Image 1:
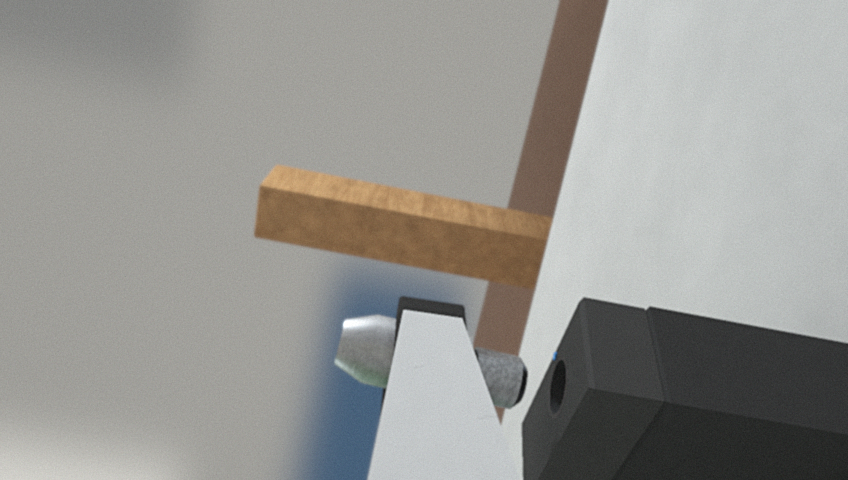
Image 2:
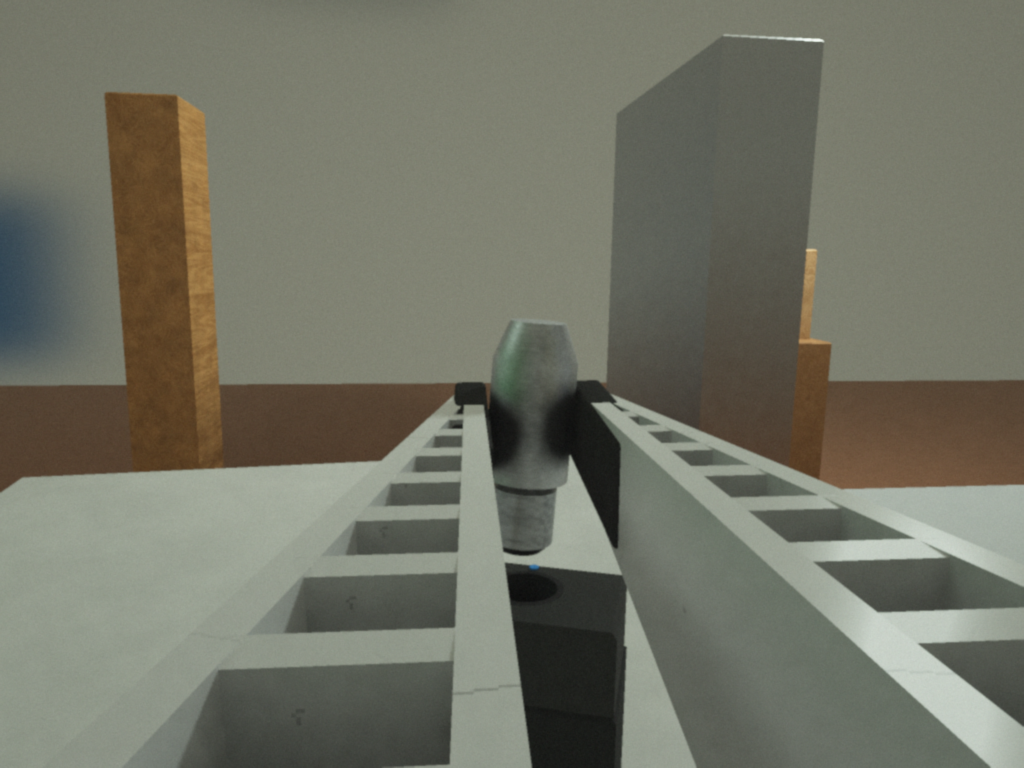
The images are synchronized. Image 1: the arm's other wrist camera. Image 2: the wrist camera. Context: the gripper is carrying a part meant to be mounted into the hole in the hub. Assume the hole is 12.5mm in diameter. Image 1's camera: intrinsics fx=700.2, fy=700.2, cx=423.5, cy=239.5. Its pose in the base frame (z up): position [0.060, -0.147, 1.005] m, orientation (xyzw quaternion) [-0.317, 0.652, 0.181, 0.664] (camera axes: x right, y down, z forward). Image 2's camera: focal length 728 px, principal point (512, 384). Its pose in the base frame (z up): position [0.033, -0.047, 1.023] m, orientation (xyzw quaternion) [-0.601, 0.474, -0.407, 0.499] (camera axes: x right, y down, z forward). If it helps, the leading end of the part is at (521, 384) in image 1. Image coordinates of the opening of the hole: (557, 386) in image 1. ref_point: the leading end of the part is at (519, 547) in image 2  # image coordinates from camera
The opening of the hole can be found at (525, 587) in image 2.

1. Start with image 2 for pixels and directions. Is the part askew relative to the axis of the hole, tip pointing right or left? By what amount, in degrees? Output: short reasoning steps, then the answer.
Tip at (519, 547)
30 mm back along its center line: (532, 392)
If it were straight, that would be at (522, 392)
The difference has a component of 10.3 px right
At about 5.44 px/mm, that's 10.3 / 5.44 = 1.9 mm
Its back end leans asin(1.9 / 30) = 4° that way, so its tip points left
Answer: 4° left
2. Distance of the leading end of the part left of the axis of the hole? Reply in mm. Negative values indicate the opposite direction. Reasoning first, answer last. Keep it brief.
Tip at (519, 547), hole at (525, 587)
Gap along the axis ≈ 8.3 mm
Pushed straight in, it lands at (518, 587)
Its miss has a component of 6.3 px left
Scale that way ≈ 5.19 px/mm
Offset = 6.3 / 5.19 = 1.2 mm
Answer: +1.2
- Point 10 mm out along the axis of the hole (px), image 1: (515, 379)
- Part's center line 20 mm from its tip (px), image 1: (438, 364)
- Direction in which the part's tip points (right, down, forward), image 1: [0.97, 0.24, 0.08]
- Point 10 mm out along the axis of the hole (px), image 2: (526, 538)
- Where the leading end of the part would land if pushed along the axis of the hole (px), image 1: (556, 390)
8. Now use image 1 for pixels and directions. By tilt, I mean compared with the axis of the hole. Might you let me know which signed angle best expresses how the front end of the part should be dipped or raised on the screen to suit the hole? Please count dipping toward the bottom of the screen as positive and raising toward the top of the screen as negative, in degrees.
-3°
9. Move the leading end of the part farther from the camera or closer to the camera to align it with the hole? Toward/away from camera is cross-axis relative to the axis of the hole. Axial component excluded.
Closer
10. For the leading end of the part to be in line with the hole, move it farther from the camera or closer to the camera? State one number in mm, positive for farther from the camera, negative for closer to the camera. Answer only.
-0.7
